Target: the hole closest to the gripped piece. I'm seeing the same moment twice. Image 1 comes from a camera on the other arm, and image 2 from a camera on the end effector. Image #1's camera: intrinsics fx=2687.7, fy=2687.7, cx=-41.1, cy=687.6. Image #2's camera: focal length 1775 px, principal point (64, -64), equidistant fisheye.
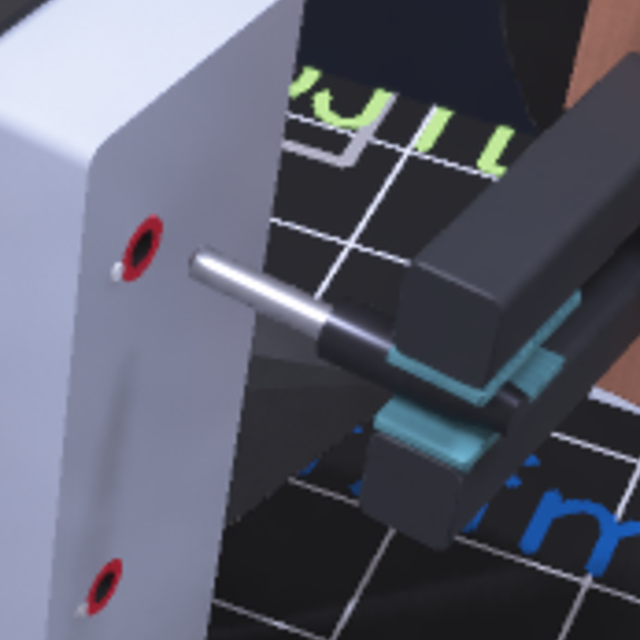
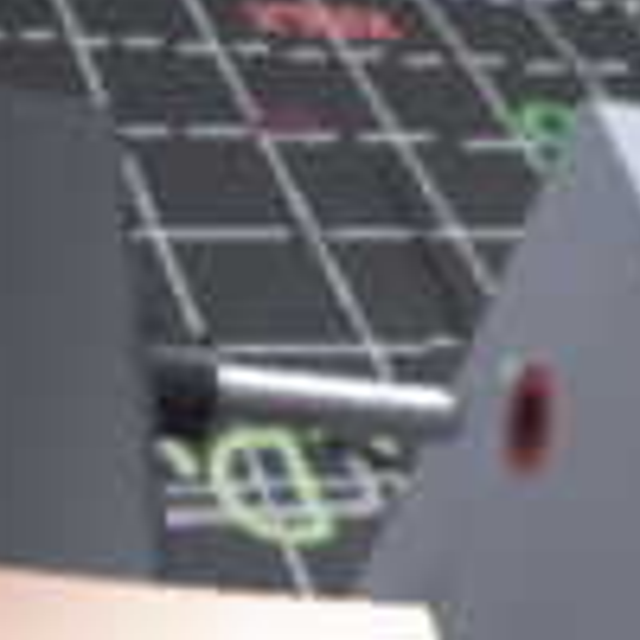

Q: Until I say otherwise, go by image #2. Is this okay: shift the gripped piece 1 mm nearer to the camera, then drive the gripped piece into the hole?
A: Not yet. That move goes the wrong way. Move the gripped piece 1 mm further from the camera. Then guide it straight in.
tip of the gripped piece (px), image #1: (194, 260)
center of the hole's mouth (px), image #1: (141, 248)
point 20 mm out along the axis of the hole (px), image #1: (294, 322)
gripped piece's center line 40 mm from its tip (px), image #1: (513, 413)
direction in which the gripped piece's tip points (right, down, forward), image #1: [-0.80, -0.46, 0.38]
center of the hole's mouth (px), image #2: (529, 421)
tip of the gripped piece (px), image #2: (456, 418)
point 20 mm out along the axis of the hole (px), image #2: (258, 392)
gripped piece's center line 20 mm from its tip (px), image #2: (174, 386)
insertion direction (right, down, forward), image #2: [0.98, 0.17, 0.14]
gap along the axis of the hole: 6 mm
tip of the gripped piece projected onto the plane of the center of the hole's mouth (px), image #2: (537, 425)
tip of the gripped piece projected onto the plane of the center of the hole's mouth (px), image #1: (148, 237)
